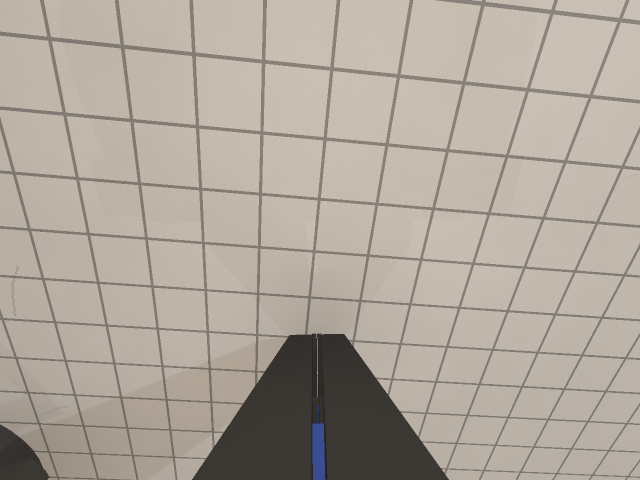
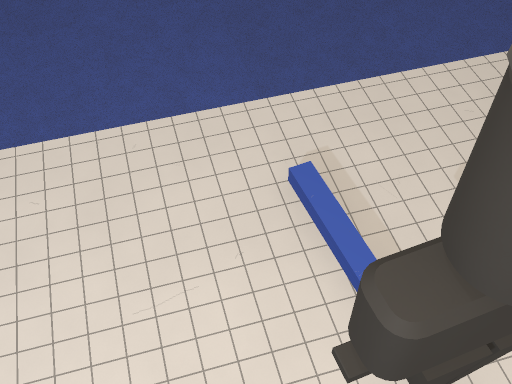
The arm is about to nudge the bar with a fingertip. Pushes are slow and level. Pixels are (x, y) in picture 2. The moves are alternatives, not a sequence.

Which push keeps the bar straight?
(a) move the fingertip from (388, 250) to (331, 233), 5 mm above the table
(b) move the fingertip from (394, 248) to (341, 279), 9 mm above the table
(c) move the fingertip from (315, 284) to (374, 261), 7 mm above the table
(a)

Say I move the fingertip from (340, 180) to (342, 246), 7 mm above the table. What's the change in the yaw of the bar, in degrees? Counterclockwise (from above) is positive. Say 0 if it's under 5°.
17

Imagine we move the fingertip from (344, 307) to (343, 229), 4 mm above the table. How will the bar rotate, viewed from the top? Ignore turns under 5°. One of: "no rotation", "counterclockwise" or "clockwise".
counterclockwise

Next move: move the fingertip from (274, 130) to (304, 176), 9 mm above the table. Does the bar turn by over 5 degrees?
No

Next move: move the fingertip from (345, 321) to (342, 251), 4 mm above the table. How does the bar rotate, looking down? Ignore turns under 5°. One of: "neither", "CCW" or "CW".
CCW

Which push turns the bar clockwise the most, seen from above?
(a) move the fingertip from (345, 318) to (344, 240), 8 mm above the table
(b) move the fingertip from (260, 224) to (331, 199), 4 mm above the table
(b)
